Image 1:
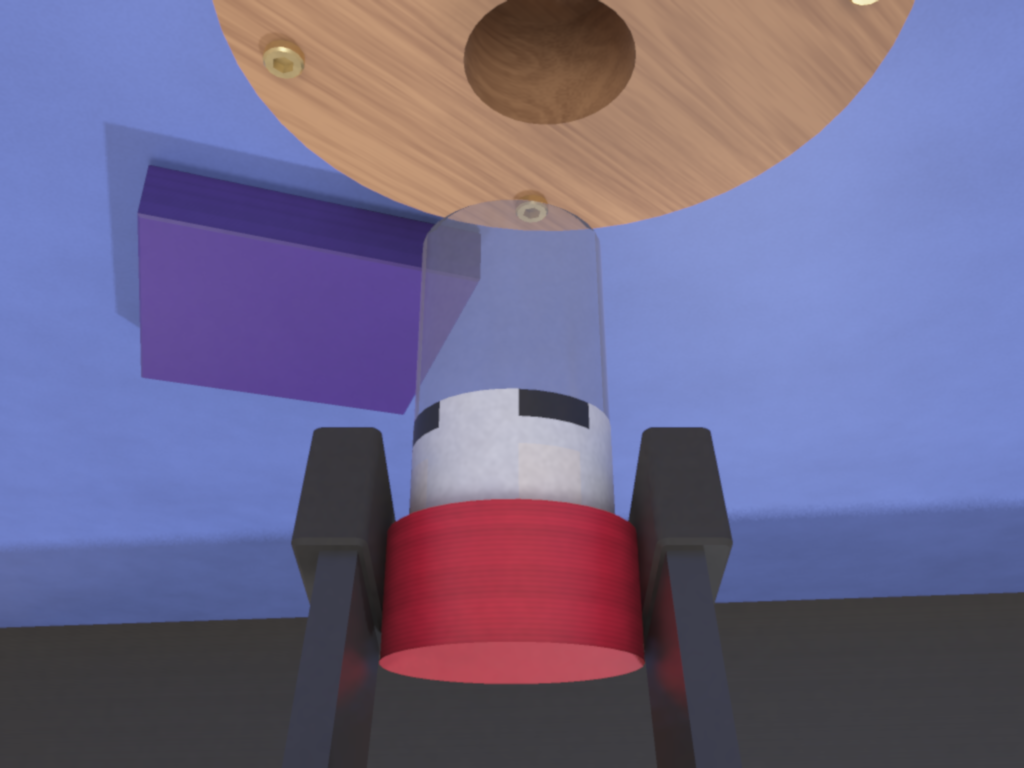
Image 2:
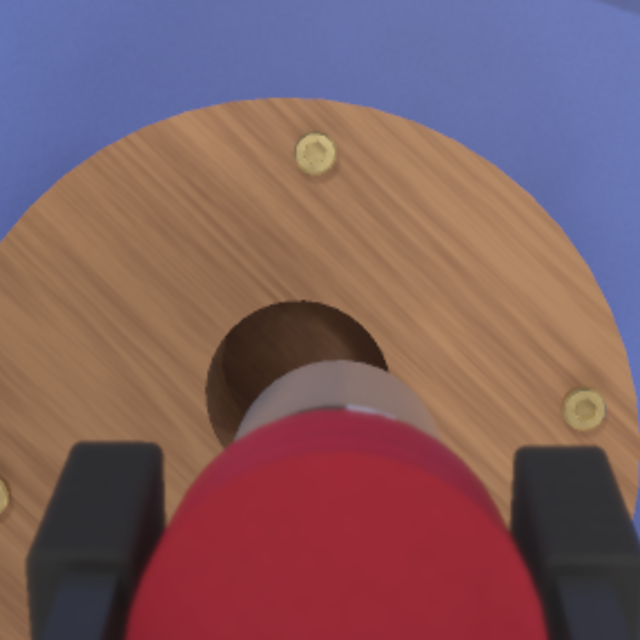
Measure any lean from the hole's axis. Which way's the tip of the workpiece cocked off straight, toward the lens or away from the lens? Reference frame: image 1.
Toward

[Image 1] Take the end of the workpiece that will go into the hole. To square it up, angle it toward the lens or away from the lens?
Away from the lens

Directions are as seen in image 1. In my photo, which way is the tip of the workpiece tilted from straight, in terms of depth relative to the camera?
Toward the camera

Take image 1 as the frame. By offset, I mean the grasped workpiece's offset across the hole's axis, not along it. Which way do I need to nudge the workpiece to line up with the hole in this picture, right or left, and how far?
Right, 6.0 mm
